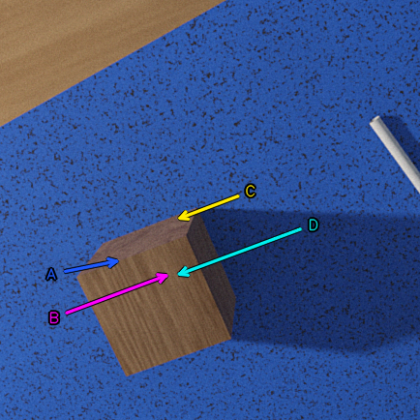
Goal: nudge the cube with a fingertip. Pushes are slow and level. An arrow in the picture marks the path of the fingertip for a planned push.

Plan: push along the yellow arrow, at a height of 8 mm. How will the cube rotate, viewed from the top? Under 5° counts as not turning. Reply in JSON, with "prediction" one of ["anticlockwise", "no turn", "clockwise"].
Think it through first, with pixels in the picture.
The push goes from (237, 196) to (179, 218).
In the picture, it goes mostly left.
The center of mass is at (163, 288). Projected to the push's height, it's at (168, 276).
The push's line passes above the center of mass.
Pushing left, above the center of mass, turns it counterclockwise.
Answer: {"prediction": "anticlockwise"}
